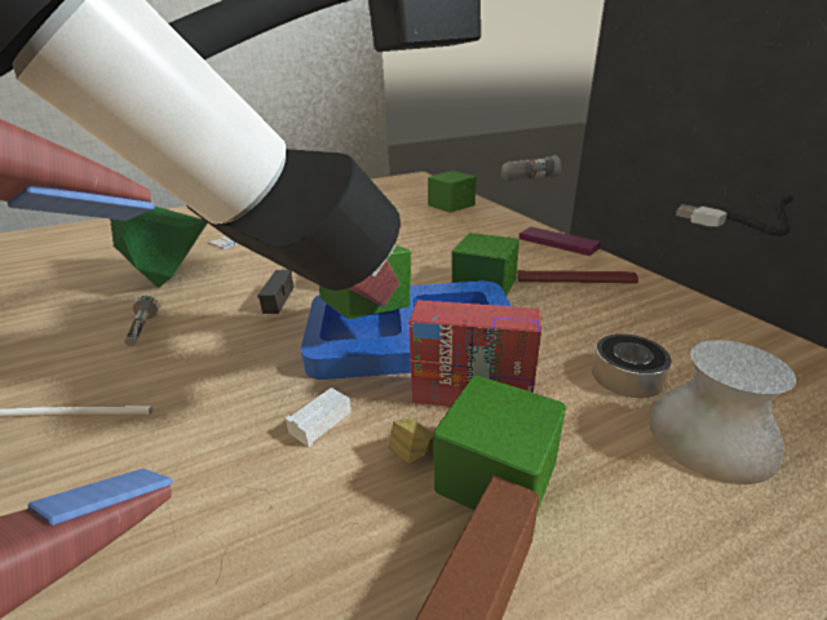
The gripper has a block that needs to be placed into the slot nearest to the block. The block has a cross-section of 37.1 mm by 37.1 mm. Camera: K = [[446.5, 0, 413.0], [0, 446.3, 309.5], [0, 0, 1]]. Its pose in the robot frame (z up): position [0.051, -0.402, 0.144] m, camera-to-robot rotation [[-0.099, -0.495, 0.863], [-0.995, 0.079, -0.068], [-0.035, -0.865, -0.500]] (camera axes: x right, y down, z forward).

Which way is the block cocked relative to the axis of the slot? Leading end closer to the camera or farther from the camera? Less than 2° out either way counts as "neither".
closer
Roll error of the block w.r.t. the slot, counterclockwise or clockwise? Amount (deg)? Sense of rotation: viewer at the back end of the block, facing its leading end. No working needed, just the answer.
counterclockwise, 28.8°
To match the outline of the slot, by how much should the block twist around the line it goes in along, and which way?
Clockwise, 28.8°.
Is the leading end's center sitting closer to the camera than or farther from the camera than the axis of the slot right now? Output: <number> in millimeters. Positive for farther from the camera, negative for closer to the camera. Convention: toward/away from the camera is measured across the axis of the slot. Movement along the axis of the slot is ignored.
-9.4
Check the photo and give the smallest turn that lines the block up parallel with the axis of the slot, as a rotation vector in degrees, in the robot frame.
[-4, -8, 0]
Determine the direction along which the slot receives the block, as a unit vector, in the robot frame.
[0.00, 0.00, -1.00]
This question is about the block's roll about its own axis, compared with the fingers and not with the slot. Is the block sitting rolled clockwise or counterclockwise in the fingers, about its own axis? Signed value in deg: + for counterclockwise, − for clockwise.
-6.6
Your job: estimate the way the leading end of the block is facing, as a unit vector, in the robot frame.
[-0.15, 0.07, -0.99]
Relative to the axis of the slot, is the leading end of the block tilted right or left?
left
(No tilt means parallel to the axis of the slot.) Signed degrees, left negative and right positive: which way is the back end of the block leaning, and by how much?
+4.3°
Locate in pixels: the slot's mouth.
[361, 317]
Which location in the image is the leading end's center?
[364, 302]
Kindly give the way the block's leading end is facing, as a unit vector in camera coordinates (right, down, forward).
[-0.02, 0.93, 0.36]
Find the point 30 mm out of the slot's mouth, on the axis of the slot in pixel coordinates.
[356, 269]
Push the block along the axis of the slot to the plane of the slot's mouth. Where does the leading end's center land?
[366, 325]
